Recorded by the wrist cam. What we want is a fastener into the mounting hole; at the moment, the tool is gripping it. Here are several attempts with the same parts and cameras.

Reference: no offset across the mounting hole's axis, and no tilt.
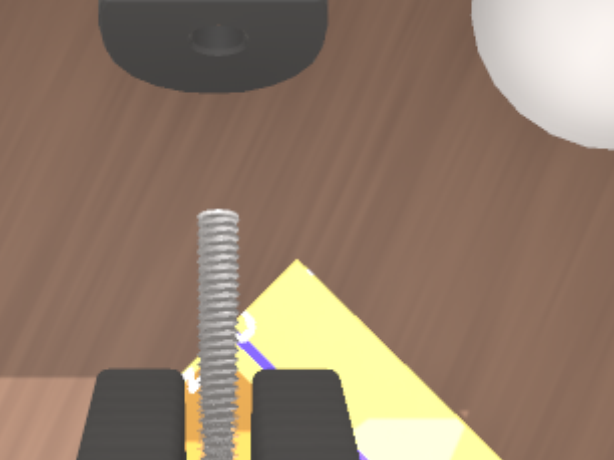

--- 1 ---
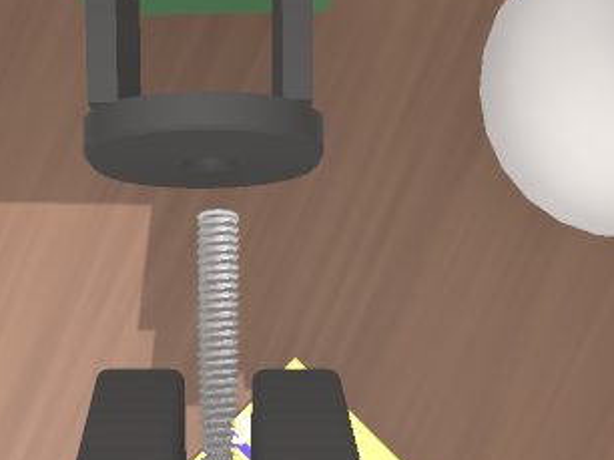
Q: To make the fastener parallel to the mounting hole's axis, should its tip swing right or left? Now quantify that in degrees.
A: 1° left
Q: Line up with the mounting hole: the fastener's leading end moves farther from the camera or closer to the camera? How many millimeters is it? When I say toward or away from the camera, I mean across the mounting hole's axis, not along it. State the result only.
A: 2.8 mm closer
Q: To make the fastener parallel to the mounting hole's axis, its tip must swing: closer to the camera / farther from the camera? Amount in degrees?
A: 8° closer
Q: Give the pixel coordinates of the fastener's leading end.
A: (218, 214)
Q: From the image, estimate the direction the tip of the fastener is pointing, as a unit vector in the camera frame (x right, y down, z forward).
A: [0.00, -1.00, 0.07]
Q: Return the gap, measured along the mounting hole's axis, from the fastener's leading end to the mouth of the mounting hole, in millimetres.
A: 5.2

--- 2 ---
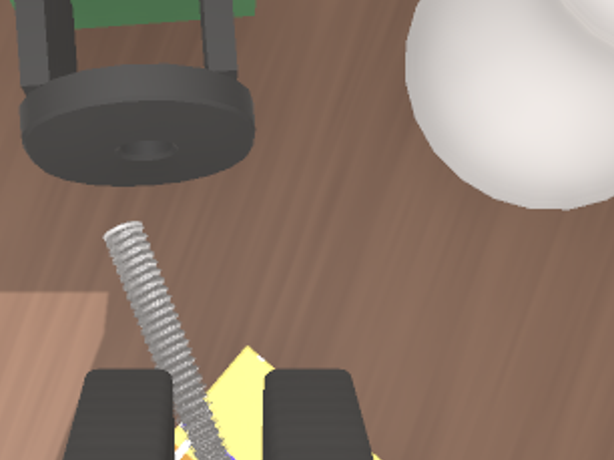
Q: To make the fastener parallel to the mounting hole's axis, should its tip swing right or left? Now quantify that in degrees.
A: 17° right
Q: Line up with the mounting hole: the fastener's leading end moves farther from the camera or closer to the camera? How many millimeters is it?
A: 0.5 mm farther
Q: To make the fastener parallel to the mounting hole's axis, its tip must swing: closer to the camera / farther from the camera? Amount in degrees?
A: 2° closer
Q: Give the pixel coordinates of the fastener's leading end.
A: (122, 229)
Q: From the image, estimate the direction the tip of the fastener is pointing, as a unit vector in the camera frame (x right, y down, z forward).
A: [-0.37, -0.93, 0.04]
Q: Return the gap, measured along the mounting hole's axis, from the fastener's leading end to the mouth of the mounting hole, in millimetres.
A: 9.2

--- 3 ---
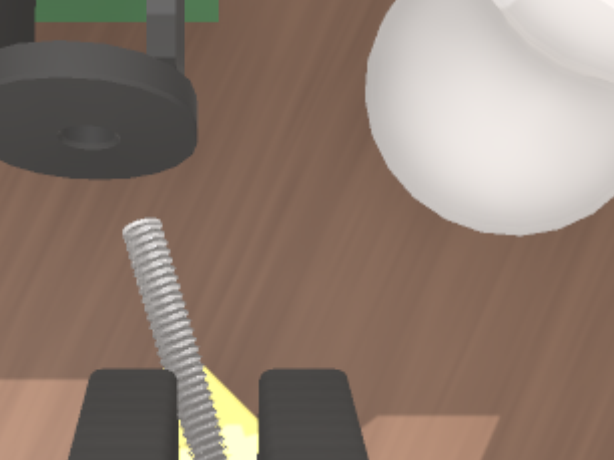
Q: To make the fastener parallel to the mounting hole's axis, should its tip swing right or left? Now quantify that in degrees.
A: 16° right
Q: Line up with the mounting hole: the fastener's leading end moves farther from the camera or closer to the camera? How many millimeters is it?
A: 1.7 mm closer
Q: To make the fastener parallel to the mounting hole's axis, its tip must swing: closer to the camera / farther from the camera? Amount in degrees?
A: 5° closer
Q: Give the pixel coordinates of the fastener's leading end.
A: (141, 225)
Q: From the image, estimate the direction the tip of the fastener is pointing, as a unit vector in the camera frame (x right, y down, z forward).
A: [-0.29, -0.95, 0.11]
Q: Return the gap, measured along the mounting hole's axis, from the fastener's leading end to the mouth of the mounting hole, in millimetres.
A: 9.7

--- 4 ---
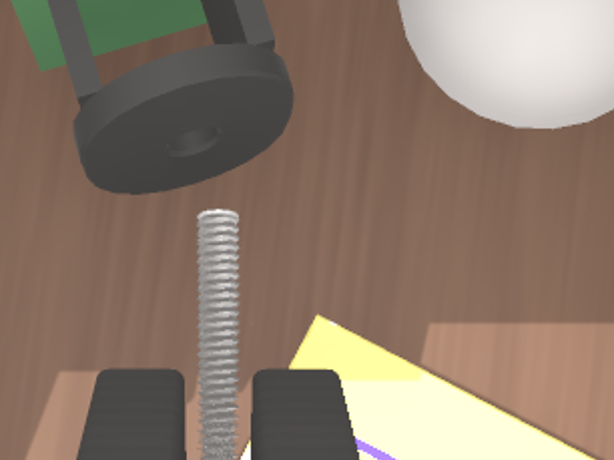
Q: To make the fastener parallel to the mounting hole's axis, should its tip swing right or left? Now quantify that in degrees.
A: 17° left
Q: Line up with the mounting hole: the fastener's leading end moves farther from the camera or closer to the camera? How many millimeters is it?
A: 3.8 mm farther
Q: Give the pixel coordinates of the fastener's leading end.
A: (218, 214)
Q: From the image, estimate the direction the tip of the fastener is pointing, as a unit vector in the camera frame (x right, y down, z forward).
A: [0.00, -1.00, 0.07]
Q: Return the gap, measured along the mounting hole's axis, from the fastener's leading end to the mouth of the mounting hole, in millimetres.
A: 10.6

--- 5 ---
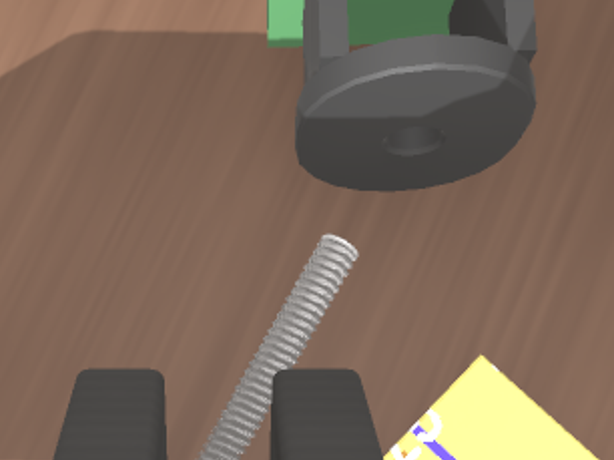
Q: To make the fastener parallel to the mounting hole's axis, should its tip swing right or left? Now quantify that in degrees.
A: 30° left
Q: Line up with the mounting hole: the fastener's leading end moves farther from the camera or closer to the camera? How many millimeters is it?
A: 0.6 mm closer
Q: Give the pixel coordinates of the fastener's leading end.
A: (340, 245)
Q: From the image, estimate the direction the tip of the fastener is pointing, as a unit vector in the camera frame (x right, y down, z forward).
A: [0.50, -0.86, 0.10]
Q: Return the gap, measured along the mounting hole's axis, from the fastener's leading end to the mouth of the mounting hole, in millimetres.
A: 11.7

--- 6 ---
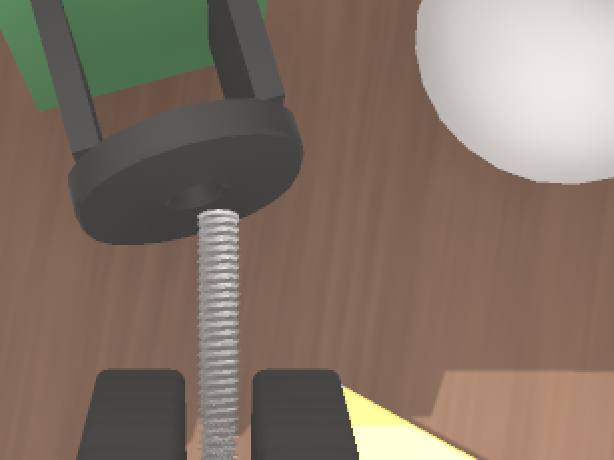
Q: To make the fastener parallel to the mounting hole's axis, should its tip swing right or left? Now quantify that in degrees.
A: 16° left
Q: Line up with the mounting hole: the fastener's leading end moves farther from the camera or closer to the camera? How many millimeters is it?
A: 2.0 mm closer
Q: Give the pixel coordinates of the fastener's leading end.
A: (218, 214)
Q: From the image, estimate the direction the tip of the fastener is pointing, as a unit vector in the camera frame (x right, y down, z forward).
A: [0.00, -1.00, 0.07]
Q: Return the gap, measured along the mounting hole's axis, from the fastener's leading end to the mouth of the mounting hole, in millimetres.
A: 2.2

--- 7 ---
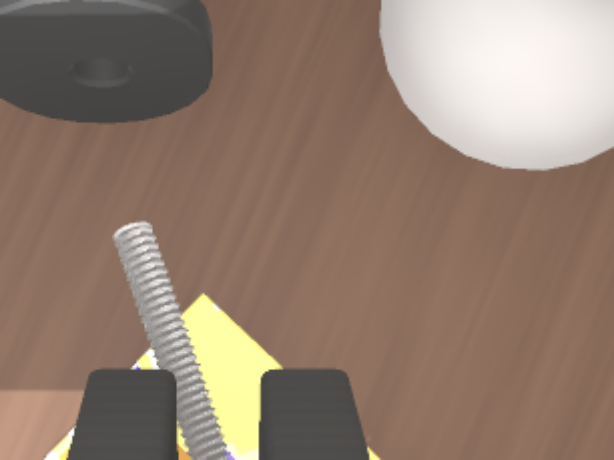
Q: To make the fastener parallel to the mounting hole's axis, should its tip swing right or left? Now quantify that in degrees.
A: 17° right
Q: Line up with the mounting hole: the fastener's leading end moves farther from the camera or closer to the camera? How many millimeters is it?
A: 6.5 mm closer
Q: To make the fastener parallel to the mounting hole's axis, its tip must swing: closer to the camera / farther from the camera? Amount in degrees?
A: 7° closer
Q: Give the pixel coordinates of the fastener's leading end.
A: (131, 230)
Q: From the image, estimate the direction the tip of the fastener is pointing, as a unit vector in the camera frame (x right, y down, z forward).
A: [-0.33, -0.93, 0.15]
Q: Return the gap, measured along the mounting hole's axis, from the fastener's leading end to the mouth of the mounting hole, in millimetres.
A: 16.2
